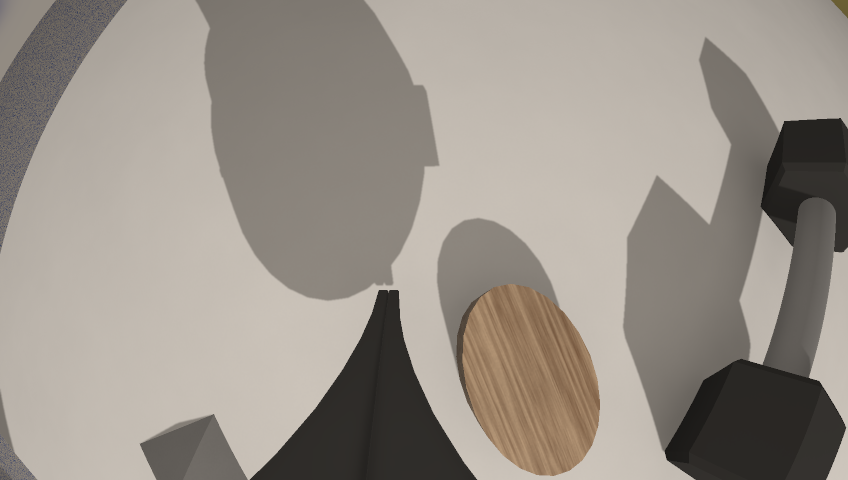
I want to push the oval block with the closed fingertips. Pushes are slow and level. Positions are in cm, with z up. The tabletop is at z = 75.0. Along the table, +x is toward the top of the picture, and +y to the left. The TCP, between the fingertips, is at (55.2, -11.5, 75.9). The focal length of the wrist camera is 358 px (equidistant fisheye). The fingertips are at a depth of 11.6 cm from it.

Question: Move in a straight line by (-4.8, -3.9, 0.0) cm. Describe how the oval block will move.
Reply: It slides, and turns counterclockwise by about 15° (seen from above).

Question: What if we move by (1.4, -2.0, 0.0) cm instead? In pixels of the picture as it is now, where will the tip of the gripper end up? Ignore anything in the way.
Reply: (449, 257)
